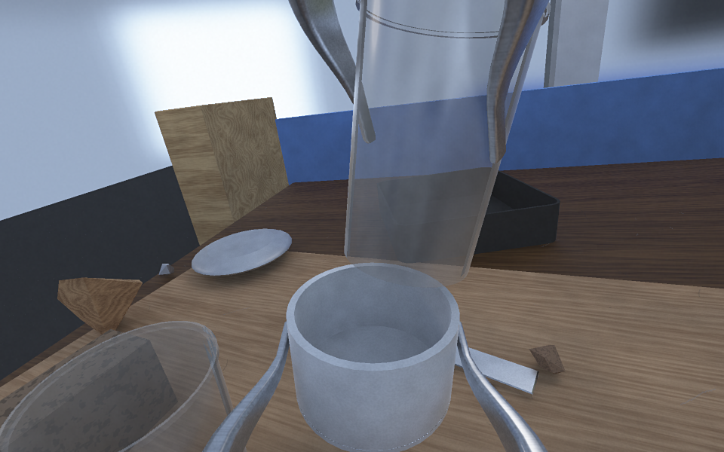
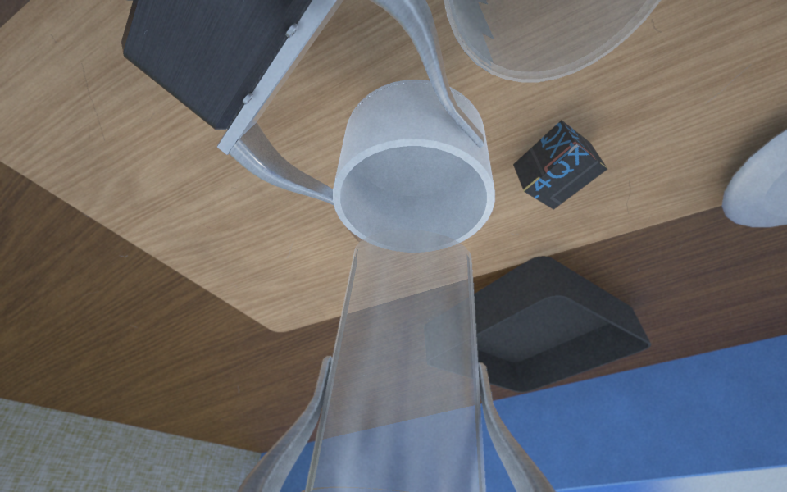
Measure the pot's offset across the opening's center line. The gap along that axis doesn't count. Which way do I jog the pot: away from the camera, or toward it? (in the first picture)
toward
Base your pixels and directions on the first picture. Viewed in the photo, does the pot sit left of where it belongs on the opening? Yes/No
No
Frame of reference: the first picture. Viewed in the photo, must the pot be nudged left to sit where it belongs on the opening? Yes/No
Yes
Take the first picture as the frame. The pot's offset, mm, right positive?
13.6 mm
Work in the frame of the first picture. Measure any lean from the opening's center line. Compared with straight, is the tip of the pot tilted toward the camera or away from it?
The tip is tilted 4° toward the camera.
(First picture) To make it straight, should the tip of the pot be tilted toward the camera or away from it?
The tip should be tilted 4° away from the camera.
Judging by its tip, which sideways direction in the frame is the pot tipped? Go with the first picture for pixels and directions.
Left
